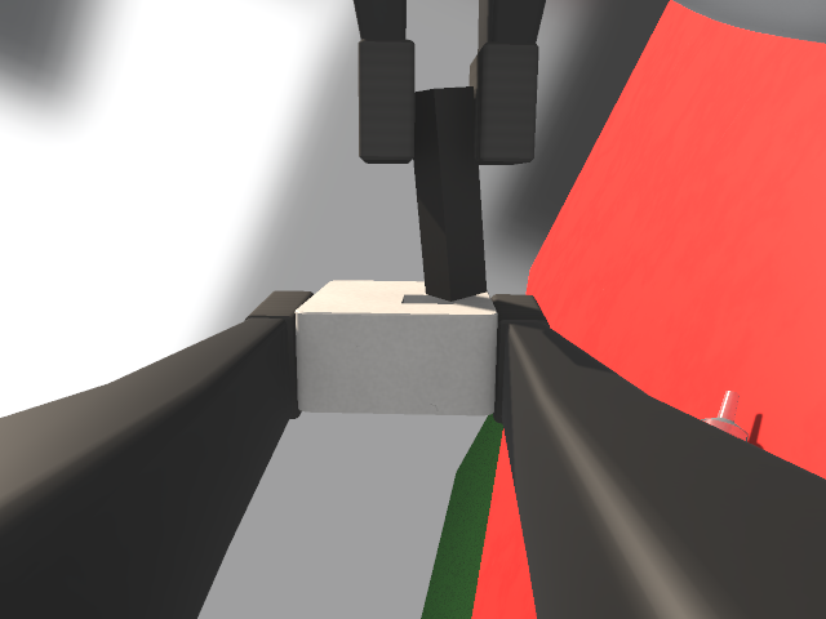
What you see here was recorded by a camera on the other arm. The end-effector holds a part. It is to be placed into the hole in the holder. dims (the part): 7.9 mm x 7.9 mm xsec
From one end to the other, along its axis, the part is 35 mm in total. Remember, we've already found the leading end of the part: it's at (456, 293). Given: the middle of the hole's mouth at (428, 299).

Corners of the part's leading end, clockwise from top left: (425, 294), (460, 285), (486, 292), (451, 301)
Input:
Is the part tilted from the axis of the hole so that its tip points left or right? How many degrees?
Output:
Right, 5.6°
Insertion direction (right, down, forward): [-0.01, 0.98, 0.20]
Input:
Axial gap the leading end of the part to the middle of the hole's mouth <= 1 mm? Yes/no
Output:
Yes
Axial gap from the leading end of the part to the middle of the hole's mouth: 0.9 mm
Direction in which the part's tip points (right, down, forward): [0.09, 0.95, 0.28]
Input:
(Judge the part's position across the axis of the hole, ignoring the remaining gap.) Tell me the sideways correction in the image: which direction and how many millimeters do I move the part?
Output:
Left, 5.0 mm
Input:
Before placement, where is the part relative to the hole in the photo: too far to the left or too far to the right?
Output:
It's too far to the right.
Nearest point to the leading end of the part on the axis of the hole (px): (428, 294)
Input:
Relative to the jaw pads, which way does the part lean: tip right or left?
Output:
Right
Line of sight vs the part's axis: 75.2°
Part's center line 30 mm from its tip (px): (442, 120)
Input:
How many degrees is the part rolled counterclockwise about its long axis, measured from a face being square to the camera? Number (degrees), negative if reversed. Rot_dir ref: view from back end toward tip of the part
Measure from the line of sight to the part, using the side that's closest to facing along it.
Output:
35.2
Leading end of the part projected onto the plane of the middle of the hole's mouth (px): (455, 298)
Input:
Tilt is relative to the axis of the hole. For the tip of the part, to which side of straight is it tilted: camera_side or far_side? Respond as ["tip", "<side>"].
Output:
["tip", "far_side"]
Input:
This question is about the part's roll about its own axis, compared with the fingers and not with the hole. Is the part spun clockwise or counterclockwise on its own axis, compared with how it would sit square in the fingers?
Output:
Counterclockwise
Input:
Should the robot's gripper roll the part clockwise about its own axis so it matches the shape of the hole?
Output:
Yes
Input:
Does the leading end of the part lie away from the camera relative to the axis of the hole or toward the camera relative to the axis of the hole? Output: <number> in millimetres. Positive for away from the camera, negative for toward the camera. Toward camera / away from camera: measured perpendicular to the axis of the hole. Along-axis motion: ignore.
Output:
1.6
